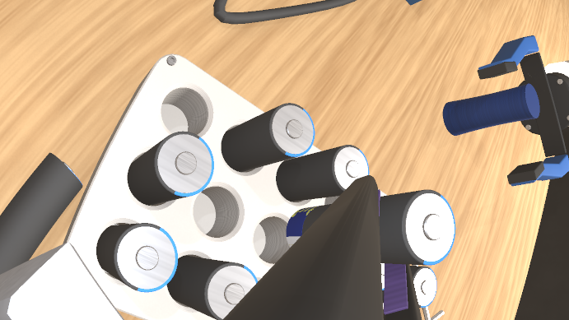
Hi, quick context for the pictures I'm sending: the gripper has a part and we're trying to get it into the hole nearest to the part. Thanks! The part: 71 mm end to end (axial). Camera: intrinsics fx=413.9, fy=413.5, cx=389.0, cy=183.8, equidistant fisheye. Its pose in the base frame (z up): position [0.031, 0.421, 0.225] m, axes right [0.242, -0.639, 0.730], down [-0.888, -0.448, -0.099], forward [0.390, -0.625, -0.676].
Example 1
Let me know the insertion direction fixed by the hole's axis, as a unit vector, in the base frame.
[0.00, 0.00, -1.00]

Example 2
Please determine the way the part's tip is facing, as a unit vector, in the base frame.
[0.04, -0.12, -0.99]

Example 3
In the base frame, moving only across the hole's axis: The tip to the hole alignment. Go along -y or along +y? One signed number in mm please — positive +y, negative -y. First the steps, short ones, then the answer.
Move toward the bottom of the picture ≈ 3.1 mm, along [-0.93, -0.38, 0.00]
Move to the far side ≈ 2.4 mm, along [0.38, -0.93, 0.00]
y: 3.1 × -0.38 + 2.4 × -0.93 = -3.4 mm
Final answer: -3.4

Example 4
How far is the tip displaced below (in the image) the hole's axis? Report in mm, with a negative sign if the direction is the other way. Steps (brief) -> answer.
Tip at (308, 233), hole at (275, 240)
Gap along the axis ≈ 30.0 mm
Pushed straight in, it lands at (271, 233)
Its miss has a component of 6.6 px toward the top of the picture
Scale that way ≈ 2.13 px/mm
Offset = 6.6 / 2.13 = 3.1 mm
Final answer: -3.1

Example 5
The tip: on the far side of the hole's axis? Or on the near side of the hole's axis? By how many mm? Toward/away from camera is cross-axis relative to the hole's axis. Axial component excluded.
2.4 mm to the near side

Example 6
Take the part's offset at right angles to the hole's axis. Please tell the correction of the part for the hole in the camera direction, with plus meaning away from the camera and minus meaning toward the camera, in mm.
+2.4 mm

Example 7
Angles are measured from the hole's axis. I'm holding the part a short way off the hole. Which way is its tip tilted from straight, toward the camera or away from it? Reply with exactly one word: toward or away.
away

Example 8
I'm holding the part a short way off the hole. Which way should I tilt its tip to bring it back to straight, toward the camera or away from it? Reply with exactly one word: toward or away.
toward

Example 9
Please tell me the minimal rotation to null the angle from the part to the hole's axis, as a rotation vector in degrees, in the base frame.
[7, 2, 0]

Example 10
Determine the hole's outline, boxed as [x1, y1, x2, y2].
[255, 216, 295, 264]

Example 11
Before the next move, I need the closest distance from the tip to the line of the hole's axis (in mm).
3.9
